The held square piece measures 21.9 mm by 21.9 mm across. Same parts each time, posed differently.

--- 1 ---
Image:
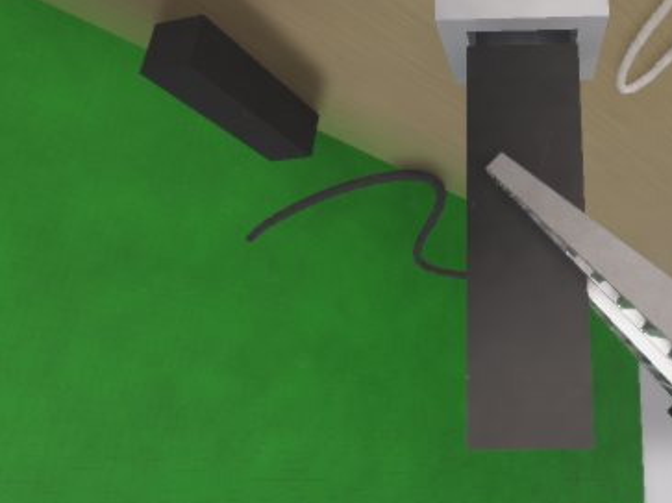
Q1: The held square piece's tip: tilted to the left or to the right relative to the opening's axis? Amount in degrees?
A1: 0.0°
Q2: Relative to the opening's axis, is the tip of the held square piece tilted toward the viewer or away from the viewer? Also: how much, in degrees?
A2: 0.0°
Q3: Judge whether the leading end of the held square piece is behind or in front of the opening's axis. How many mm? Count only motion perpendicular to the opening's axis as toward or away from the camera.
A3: 0.0 mm
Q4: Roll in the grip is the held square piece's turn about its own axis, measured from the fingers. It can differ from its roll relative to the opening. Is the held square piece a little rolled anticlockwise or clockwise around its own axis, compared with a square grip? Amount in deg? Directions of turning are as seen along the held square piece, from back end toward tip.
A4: 0.0°
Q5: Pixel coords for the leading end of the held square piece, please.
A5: [523, 66]
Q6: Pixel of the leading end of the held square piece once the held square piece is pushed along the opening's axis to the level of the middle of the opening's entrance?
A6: [523, 53]

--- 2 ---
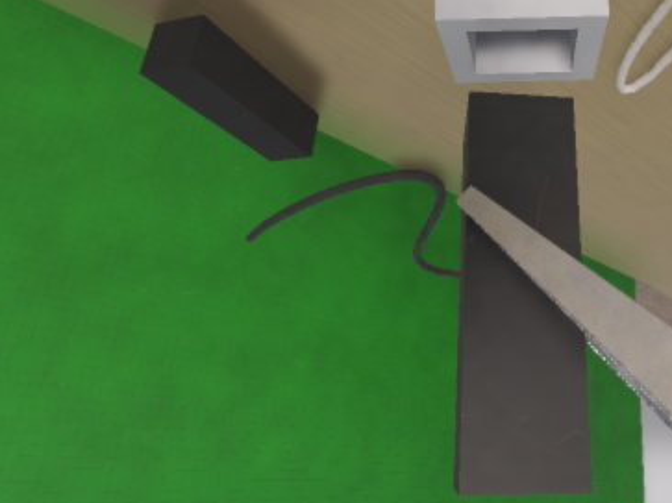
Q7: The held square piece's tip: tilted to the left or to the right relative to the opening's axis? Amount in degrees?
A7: 0.4° right
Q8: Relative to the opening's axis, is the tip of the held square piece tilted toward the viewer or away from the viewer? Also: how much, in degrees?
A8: 10.9° away
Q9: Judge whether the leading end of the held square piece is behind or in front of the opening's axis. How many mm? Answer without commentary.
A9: 8.5 mm behind
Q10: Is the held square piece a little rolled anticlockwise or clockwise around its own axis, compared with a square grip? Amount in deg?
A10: 20.3° clockwise
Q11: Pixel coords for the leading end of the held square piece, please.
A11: [515, 119]
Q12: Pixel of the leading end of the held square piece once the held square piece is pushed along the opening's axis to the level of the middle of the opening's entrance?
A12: [514, 68]
